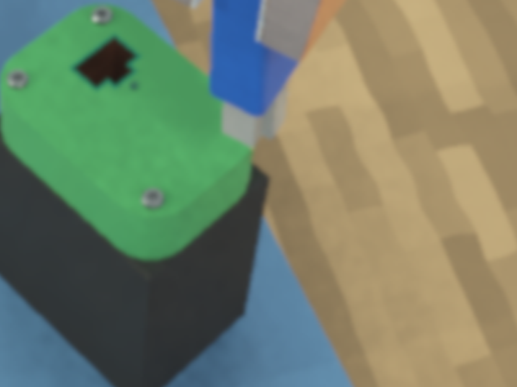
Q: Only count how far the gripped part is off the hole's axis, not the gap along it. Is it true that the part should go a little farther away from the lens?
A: Yes
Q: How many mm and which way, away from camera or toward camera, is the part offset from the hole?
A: 26.6 mm toward the camera.
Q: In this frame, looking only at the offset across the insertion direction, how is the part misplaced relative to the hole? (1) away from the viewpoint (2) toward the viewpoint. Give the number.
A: 2
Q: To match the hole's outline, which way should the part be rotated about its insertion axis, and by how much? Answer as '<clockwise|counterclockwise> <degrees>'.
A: clockwise 13
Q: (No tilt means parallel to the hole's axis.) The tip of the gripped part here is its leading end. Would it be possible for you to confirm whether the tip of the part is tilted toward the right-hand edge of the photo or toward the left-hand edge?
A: It is tilted toward the right-hand edge.
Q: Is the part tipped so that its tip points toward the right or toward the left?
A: Its tip points toward the right.
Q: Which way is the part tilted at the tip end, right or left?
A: Right
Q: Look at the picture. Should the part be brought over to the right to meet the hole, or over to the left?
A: left
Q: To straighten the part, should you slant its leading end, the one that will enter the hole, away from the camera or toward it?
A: toward
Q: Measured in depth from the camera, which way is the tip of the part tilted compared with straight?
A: Away from the camera
